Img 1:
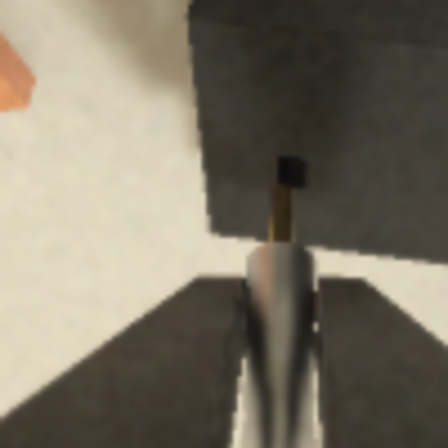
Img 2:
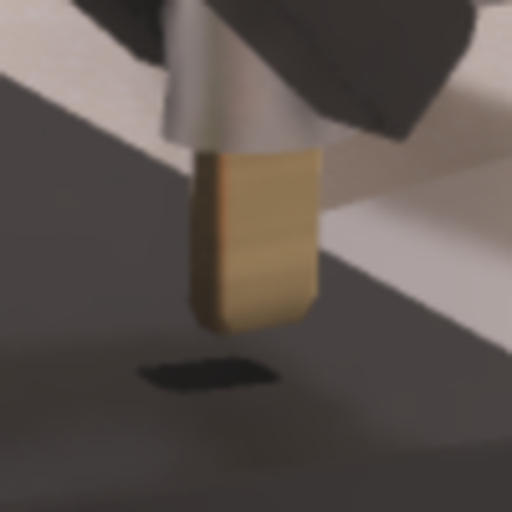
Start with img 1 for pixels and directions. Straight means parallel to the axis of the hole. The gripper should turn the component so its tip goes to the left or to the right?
So the tip goes to the right.
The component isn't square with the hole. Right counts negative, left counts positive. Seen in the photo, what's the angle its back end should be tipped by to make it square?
7.2°
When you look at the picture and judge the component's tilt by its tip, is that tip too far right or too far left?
The tip is too far left.
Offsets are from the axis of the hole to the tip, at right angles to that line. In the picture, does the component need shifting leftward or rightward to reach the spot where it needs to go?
It needs shifting rightward.
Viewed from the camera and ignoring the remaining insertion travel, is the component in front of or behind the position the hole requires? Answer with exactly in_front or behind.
behind
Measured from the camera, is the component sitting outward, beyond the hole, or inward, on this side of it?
Outward
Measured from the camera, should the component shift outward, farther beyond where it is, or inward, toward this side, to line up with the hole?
Inward
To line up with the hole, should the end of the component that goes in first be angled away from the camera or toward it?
toward
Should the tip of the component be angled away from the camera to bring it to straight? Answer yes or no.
no
